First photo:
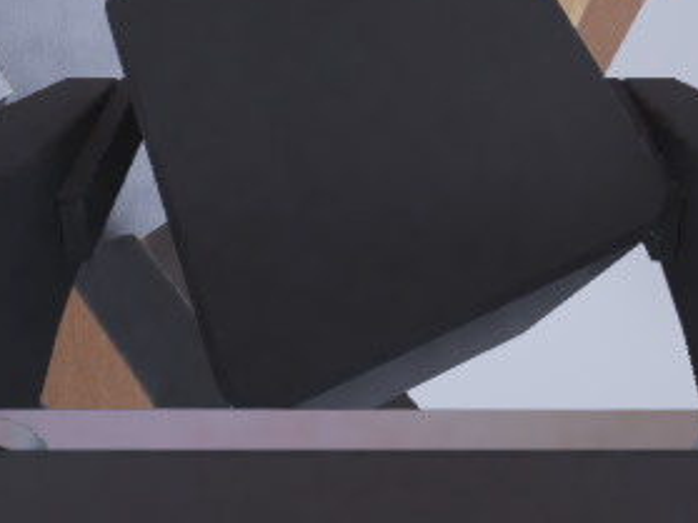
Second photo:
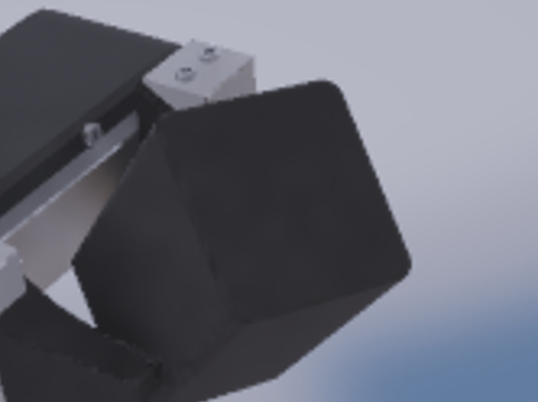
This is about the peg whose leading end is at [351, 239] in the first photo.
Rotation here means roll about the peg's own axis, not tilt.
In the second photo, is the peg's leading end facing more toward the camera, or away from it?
toward

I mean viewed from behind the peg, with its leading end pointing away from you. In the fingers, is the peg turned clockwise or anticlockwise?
anticlockwise

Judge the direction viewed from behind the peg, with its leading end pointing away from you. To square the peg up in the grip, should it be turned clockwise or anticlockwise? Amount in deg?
24° clockwise

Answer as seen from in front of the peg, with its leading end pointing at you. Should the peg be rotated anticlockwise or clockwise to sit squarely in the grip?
anticlockwise
